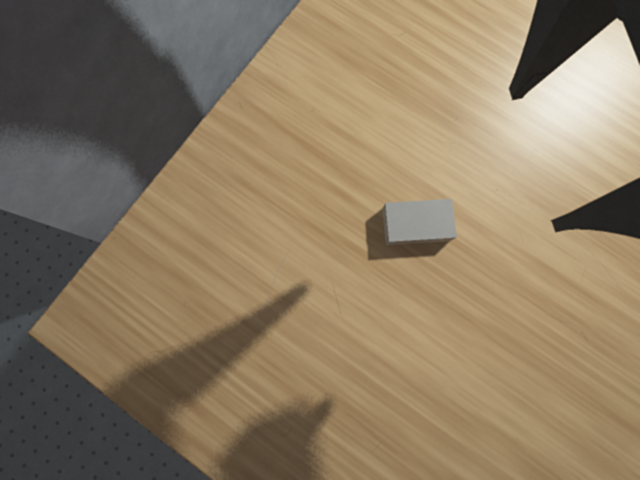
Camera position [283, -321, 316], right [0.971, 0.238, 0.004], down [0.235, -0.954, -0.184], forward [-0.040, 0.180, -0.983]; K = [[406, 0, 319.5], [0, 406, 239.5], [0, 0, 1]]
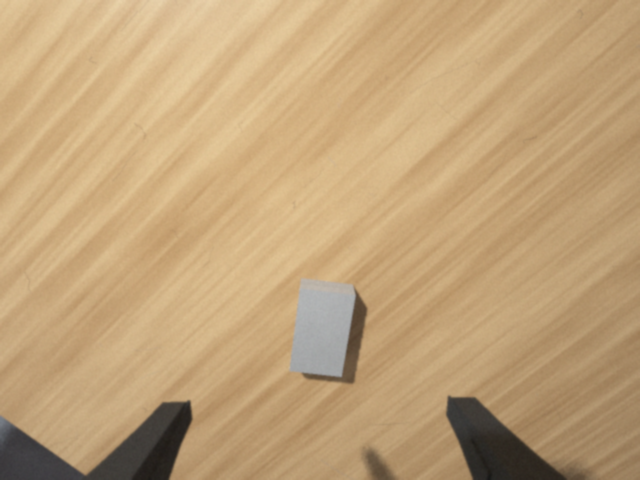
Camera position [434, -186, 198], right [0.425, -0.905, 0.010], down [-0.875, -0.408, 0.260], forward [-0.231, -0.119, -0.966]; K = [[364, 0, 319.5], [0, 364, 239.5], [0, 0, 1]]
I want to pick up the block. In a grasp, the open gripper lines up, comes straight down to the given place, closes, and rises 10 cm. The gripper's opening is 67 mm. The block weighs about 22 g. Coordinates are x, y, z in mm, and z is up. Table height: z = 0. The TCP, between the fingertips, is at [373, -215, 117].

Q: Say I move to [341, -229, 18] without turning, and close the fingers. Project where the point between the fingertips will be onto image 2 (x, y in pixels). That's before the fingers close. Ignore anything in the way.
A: [316, 334]

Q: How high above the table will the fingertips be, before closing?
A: 18 mm

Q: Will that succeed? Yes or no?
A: No

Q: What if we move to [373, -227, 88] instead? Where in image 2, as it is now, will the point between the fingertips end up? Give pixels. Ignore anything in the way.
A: [350, 360]

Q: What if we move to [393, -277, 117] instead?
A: [559, 430]

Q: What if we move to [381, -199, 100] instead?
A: [280, 328]

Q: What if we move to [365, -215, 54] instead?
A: [310, 320]

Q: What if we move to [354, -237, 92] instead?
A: [353, 422]

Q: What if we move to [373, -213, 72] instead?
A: [313, 322]

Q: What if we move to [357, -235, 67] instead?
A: [346, 370]
